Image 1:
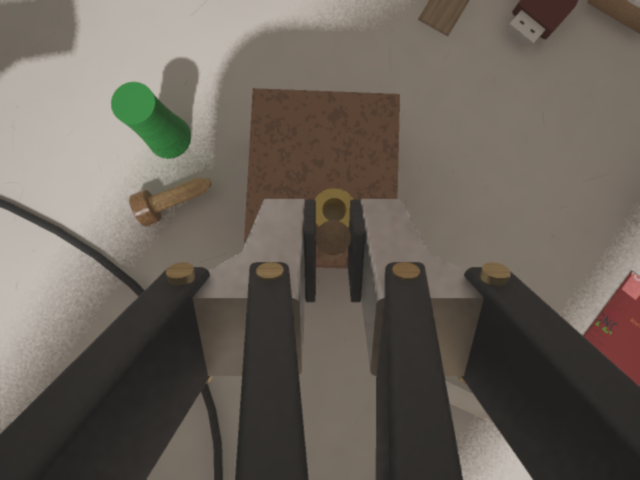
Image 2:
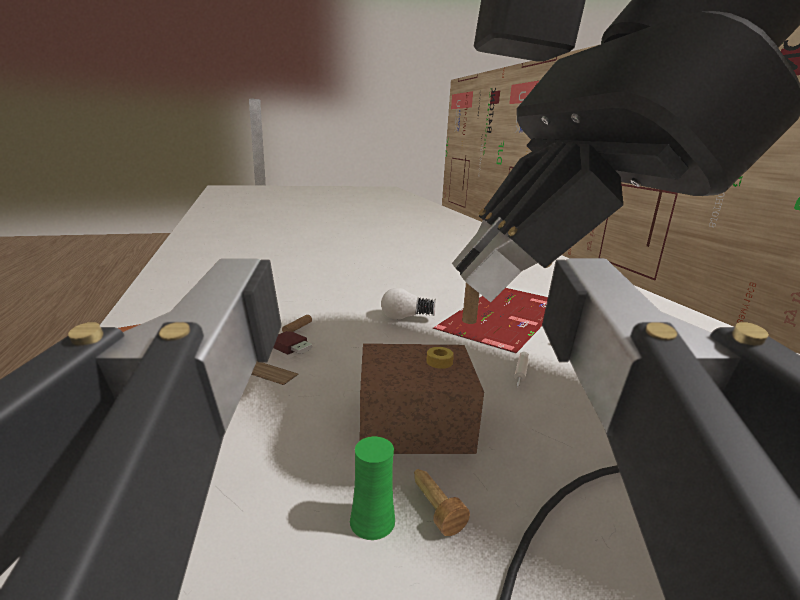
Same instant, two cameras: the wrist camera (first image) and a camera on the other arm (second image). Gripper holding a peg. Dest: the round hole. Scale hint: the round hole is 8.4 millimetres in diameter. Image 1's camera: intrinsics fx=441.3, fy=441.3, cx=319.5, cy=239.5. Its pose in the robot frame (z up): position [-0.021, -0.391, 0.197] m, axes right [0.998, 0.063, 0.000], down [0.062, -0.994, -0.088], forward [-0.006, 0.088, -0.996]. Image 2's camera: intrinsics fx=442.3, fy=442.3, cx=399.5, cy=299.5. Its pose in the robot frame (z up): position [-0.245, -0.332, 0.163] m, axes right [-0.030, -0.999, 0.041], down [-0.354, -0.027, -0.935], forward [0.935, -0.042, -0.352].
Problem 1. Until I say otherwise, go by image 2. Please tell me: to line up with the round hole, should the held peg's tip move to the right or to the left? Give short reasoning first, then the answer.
Tip at (469, 321), round hole at (440, 352)
Gap along the axis ≈ 20.6 mm
Pushed straight in, it lands at (465, 353)
Its miss has a component of 25.4 px to the right
Scale that way ≈ 1.75 px/mm
Offset = 25.4 / 1.75 = 14.5 mm
Final answer: Left
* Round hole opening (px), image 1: (334, 209)
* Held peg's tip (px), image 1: (330, 247)
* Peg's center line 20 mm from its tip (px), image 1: (331, 241)
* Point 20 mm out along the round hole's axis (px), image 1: (336, 199)
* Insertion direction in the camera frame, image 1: [0.00, 0.09, 1.00]
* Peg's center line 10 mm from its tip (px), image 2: (470, 304)
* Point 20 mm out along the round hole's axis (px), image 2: (443, 320)
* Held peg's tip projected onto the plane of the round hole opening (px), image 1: (328, 251)
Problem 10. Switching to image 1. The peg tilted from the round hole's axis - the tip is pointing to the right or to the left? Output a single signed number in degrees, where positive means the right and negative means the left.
0
